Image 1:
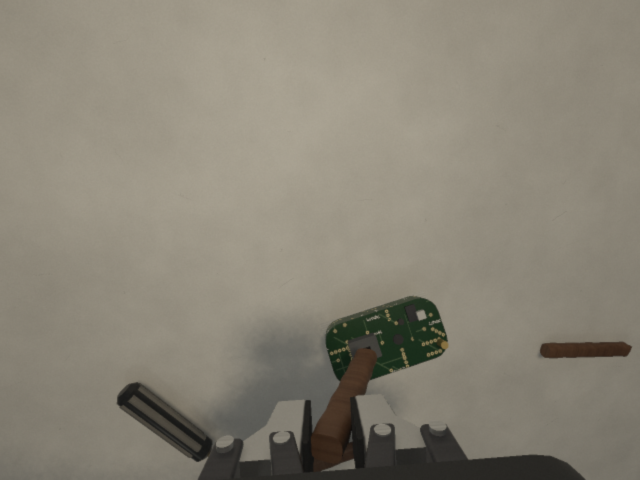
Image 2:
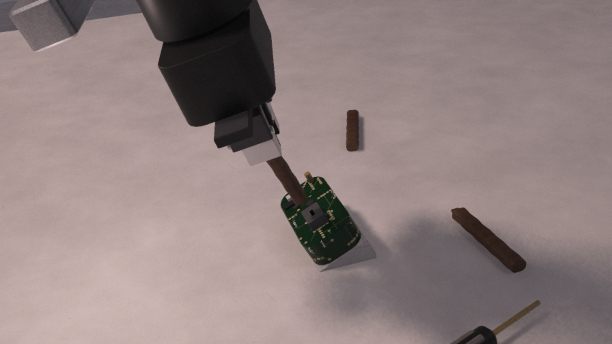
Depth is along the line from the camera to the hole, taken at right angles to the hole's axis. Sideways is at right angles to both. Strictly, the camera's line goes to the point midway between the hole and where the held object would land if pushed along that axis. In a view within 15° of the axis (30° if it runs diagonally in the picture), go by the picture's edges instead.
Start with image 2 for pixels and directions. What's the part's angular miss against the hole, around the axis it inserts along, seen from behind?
20 degrees clockwise
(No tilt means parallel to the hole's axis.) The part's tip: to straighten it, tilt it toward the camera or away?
Toward, by 18°.
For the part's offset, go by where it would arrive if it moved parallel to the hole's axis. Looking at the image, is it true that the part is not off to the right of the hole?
Yes
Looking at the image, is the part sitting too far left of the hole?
Yes
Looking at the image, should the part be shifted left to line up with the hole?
No
